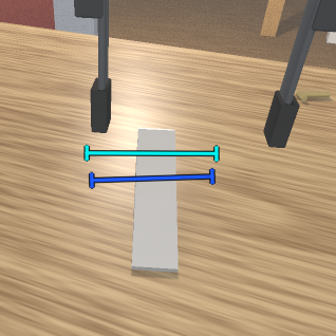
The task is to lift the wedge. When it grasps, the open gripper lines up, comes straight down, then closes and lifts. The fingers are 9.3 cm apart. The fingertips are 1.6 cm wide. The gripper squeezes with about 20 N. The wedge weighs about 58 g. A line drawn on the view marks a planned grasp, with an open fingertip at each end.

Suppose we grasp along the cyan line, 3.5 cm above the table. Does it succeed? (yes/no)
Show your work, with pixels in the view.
Open fingertips: (86, 152) and (216, 153)
Way in: clear.
Between the pads: nothing. They close 0.4 cm short of it.
Answer: no
